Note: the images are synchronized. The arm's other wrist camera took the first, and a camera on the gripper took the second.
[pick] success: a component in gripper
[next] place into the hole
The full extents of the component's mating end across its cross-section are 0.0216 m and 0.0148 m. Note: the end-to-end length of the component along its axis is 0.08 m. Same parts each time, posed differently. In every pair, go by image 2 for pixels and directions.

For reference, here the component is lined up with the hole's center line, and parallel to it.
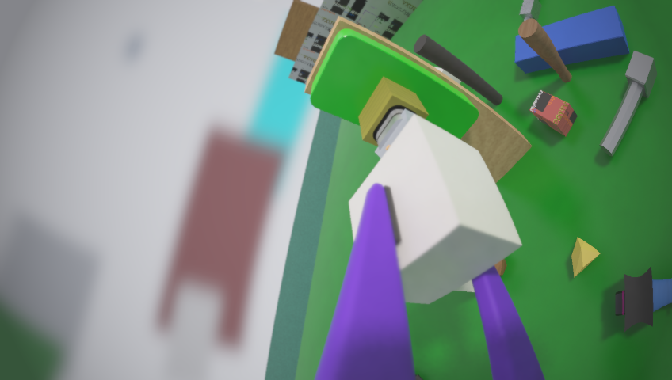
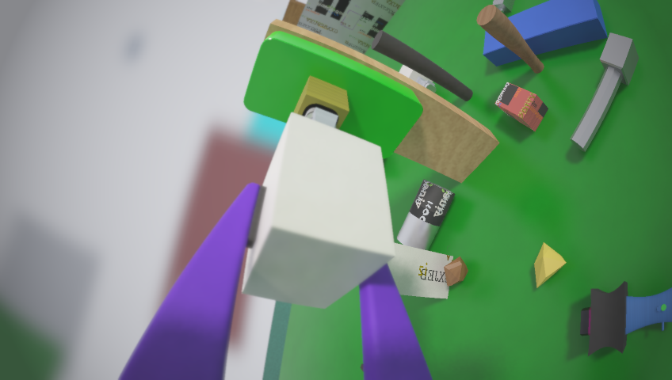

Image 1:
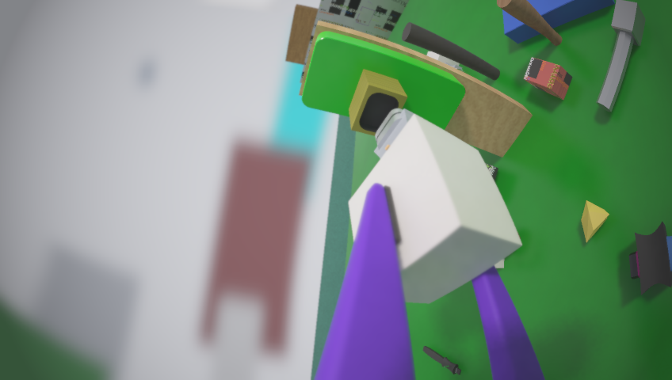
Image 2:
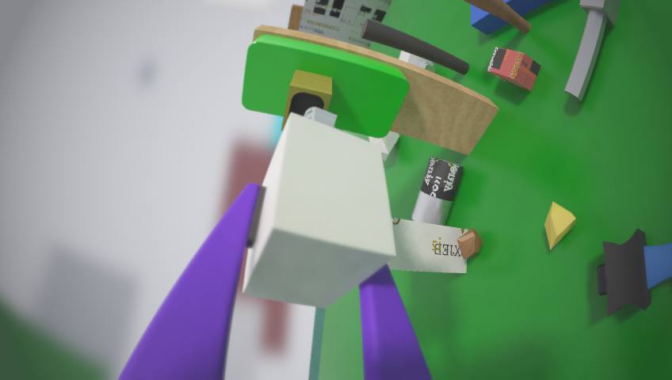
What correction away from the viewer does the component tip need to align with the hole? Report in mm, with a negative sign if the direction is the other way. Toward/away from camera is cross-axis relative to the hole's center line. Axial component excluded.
1.2
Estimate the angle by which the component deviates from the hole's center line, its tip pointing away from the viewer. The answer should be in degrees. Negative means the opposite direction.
0
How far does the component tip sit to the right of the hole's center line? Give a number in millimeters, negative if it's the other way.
6.0
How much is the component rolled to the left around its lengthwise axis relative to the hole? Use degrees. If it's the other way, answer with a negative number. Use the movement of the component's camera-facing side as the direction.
-9
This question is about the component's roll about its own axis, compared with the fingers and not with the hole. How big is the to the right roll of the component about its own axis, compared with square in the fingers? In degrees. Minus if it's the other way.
0
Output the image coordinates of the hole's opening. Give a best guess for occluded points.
(305, 113)
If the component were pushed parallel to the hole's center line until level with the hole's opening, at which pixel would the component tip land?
(316, 112)

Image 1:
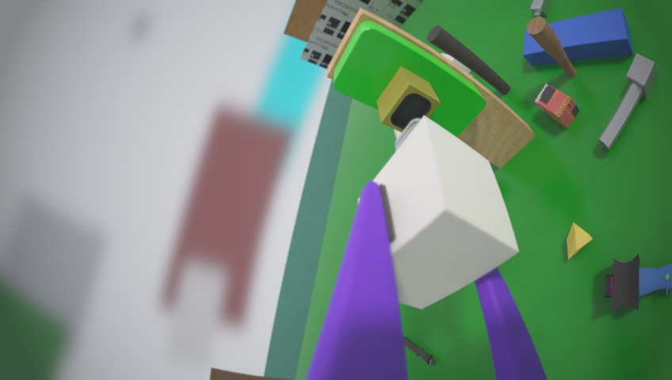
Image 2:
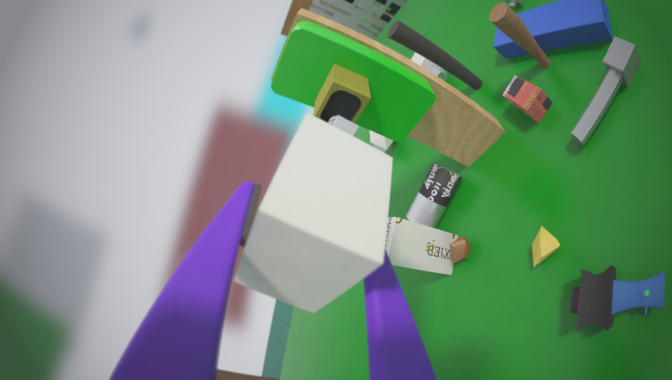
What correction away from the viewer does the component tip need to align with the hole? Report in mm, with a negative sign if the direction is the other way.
-3.0
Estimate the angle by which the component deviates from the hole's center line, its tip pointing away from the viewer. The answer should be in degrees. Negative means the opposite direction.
9
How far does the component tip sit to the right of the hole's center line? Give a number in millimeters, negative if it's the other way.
-1.2
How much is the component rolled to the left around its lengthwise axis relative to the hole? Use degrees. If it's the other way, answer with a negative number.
0
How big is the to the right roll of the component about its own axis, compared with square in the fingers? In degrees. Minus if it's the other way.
0
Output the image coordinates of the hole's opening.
(340, 110)
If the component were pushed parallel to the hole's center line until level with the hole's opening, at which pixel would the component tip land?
(338, 114)

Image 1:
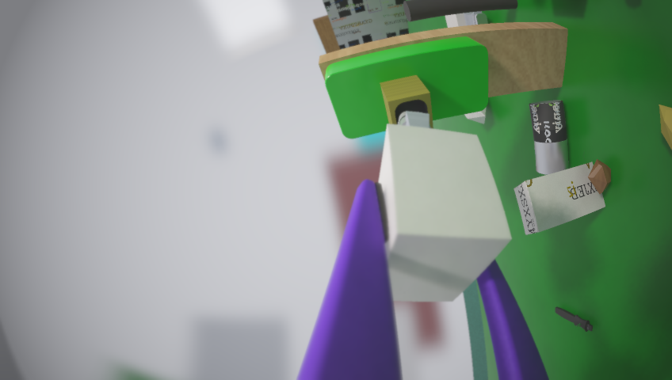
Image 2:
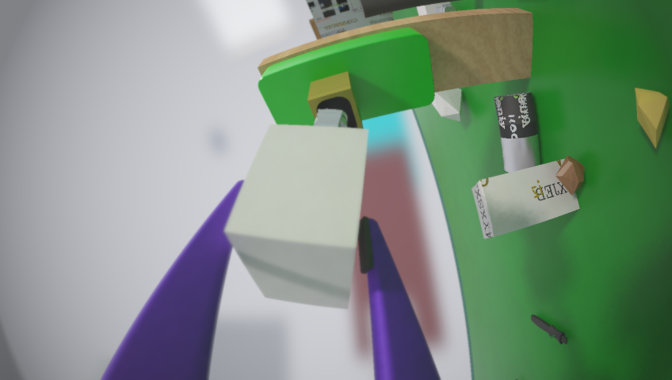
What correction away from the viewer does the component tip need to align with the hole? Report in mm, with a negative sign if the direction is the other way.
-0.7
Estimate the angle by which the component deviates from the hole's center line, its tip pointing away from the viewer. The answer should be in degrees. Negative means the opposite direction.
0
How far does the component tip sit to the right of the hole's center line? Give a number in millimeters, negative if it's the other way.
-2.6
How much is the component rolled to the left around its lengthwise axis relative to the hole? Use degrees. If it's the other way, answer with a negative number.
-17
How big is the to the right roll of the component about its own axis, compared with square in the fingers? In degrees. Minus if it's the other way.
-26
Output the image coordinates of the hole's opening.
(337, 118)
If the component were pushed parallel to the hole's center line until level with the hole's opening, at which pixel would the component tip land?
(332, 119)

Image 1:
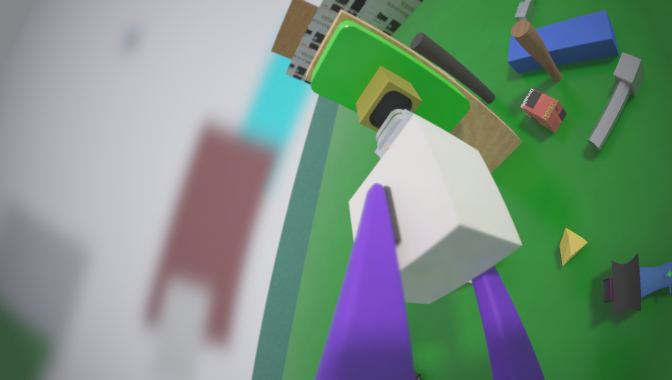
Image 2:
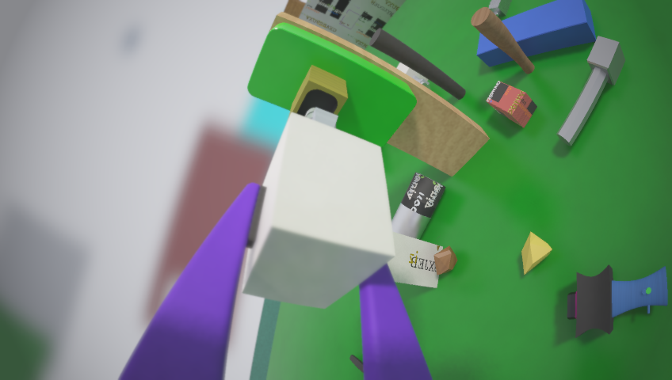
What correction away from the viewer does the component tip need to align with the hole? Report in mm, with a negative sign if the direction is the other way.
-2.2
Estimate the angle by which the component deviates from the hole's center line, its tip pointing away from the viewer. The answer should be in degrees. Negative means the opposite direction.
0
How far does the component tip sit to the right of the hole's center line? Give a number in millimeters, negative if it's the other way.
0.7
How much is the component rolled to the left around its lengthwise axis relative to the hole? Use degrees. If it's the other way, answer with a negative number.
3
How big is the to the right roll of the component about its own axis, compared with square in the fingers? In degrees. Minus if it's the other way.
0
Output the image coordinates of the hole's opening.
(316, 111)
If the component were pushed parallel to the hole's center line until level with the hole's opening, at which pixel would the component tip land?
(317, 114)

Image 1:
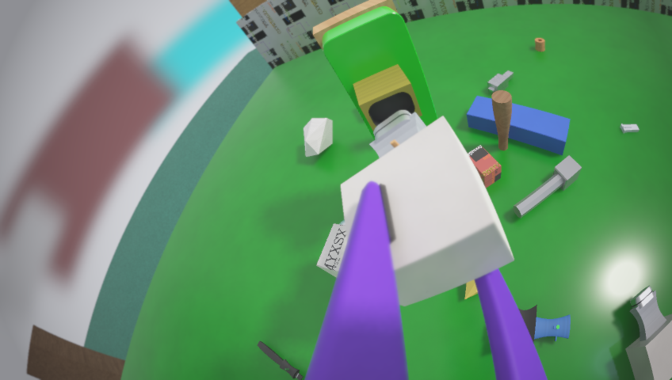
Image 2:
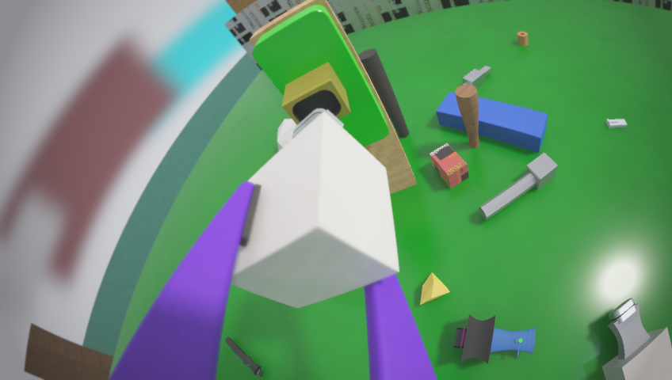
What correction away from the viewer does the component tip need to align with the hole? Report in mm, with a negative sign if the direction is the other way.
-2.8
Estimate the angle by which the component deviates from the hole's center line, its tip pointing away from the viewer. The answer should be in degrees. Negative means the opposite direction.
4
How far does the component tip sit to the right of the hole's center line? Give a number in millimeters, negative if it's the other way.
-0.8
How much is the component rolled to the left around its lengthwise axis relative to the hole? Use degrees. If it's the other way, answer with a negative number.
15
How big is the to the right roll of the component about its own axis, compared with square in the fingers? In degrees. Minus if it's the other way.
21
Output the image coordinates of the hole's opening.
(316, 109)
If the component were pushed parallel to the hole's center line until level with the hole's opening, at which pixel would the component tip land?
(315, 113)
